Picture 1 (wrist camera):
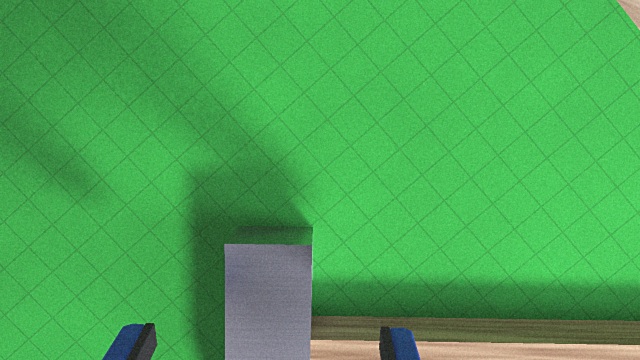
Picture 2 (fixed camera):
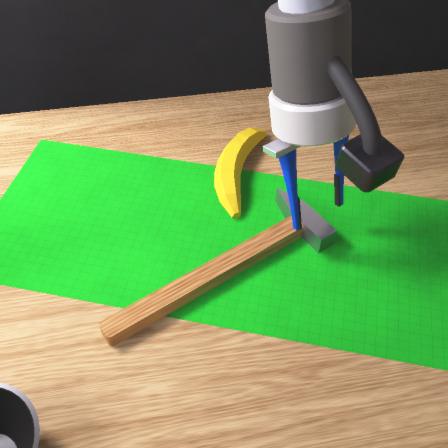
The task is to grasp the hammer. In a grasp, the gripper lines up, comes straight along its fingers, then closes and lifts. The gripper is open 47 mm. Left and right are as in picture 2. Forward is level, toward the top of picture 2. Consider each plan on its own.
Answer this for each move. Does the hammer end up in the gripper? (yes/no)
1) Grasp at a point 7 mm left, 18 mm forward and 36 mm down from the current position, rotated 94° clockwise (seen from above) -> no
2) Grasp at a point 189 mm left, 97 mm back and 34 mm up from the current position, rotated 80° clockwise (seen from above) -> no
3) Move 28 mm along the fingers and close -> yes
